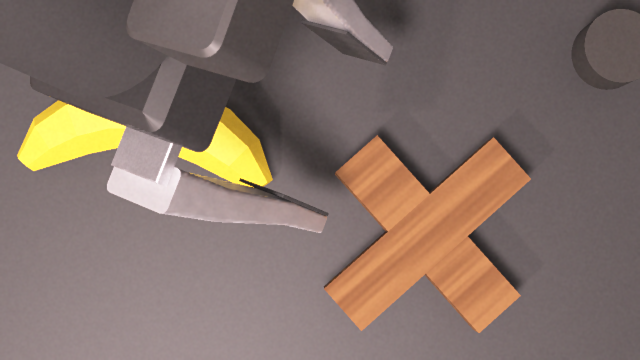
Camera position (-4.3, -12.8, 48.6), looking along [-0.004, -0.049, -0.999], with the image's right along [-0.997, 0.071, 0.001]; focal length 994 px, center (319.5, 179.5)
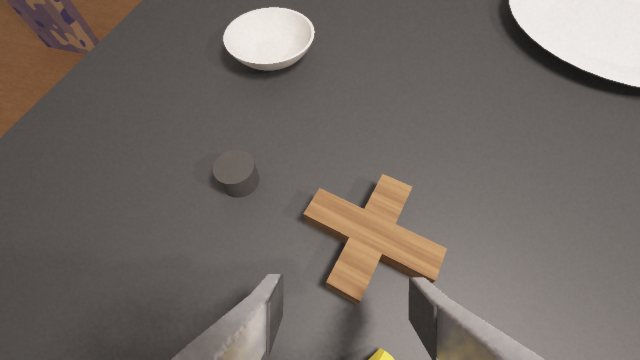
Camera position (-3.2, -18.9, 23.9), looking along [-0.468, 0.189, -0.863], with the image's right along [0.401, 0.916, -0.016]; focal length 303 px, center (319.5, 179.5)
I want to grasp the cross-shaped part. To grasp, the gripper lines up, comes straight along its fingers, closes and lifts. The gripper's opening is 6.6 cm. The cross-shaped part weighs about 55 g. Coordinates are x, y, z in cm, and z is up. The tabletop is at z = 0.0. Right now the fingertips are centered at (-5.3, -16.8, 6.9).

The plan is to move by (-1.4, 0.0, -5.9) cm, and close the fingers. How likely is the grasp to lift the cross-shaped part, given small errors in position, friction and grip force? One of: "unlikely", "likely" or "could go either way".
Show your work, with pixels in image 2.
Open fingertips: (286, 290) and (378, 292)
Their height above the table: 1.0 cm
Way in: clear.
The fingers overlap it by 1.1 cm from their tips.
They meet a corner or a slope.
That's too steep for friction to hold.
Answer: unlikely

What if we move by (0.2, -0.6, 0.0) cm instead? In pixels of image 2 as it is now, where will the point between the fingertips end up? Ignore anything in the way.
(336, 305)

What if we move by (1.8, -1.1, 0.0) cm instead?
(342, 341)
